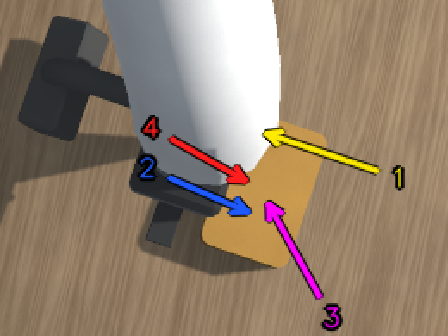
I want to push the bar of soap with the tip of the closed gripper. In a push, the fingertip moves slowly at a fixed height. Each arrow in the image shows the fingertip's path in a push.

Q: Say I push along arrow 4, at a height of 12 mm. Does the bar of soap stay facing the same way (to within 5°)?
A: Yes
